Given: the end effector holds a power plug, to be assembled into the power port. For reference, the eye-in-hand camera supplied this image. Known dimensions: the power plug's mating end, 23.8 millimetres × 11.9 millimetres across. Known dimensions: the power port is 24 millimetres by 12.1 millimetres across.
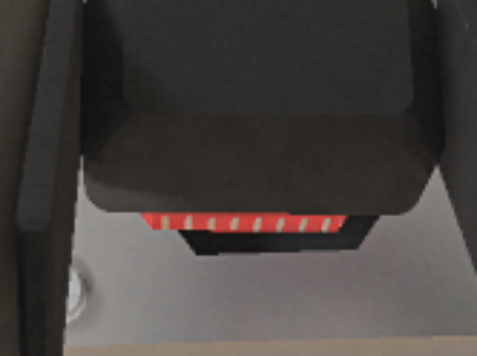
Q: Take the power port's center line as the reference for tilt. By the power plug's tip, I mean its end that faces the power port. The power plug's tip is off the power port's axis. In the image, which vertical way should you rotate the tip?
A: Up
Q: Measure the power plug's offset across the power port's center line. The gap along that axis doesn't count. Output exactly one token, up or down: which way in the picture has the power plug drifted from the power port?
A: down
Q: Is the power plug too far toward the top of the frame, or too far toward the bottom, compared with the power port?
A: Too far toward the bottom
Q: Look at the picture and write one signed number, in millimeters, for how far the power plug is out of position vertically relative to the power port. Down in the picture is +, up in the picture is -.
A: +2.8 mm
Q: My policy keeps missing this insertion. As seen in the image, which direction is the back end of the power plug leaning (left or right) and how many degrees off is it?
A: Right, 10.0 degrees
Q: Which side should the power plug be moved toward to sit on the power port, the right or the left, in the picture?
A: right
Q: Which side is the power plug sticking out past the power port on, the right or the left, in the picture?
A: left
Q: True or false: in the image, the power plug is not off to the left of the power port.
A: False
